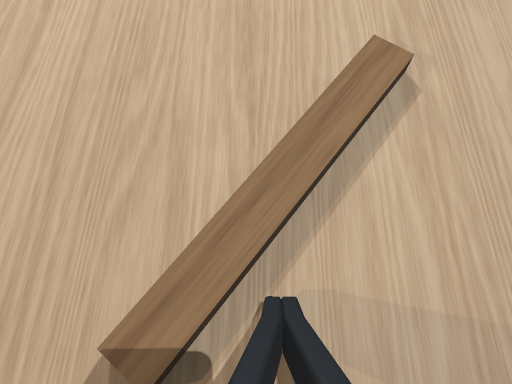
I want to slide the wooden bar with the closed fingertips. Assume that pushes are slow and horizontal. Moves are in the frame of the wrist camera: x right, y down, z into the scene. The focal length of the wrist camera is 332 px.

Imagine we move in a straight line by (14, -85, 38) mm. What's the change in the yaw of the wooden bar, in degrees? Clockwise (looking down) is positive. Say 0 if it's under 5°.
0

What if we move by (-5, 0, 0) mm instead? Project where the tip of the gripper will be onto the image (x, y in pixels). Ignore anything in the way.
(271, 315)

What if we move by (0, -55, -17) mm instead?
(283, 215)
